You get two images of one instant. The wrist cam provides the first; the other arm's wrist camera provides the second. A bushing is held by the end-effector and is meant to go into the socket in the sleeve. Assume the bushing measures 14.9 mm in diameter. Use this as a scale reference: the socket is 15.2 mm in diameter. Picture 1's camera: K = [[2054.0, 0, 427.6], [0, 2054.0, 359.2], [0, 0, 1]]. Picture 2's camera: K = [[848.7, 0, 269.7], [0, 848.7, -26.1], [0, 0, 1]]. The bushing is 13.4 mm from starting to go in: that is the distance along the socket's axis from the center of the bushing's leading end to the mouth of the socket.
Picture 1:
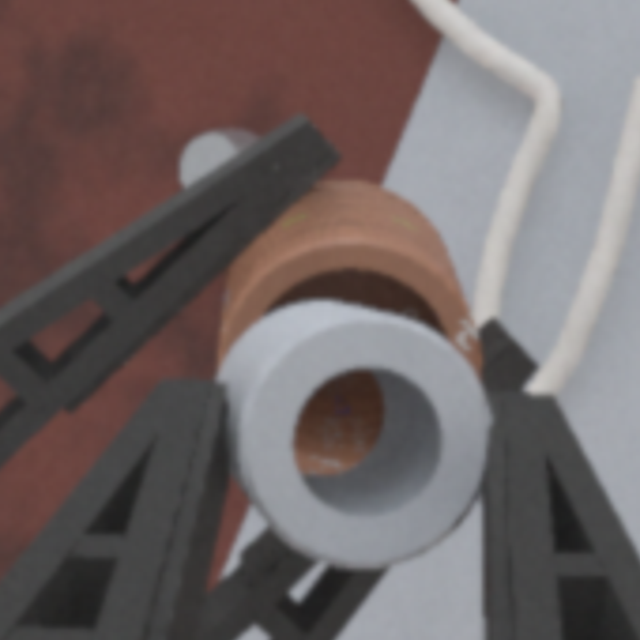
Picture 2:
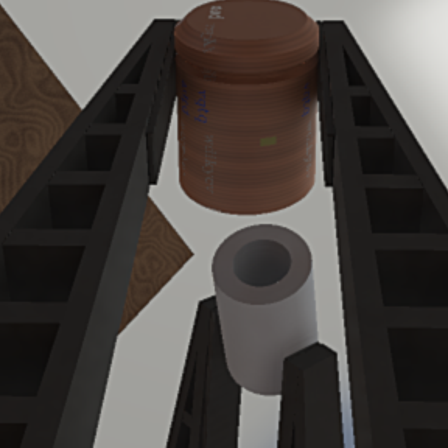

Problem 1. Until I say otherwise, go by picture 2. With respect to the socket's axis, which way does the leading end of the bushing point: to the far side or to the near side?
Near side
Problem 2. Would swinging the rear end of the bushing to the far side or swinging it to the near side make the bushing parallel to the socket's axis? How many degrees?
Near side, 13°
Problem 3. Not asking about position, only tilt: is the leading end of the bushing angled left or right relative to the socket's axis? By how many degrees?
Left, 5°
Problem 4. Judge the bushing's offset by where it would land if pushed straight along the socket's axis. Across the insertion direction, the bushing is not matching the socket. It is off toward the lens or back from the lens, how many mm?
Toward the lens, 1.3 mm.
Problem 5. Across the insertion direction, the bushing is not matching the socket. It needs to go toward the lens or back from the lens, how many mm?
Back from the lens, 1.3 mm.
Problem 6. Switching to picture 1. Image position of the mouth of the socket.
(350, 367)
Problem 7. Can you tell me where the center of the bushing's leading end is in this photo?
(321, 411)
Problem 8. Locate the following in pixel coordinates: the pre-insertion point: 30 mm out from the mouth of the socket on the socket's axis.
(366, 503)
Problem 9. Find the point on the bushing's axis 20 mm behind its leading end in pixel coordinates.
(364, 439)
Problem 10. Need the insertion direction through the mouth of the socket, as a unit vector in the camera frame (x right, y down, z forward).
[-0.07, -0.27, 0.96]
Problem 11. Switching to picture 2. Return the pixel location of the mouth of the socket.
(247, 178)
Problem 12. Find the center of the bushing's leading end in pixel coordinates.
(261, 262)
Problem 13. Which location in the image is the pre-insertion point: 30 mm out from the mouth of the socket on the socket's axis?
(247, 348)
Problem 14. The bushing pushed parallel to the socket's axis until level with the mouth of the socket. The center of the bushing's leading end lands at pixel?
(262, 182)
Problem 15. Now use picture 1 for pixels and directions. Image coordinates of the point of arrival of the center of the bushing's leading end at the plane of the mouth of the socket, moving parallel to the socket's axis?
(318, 358)
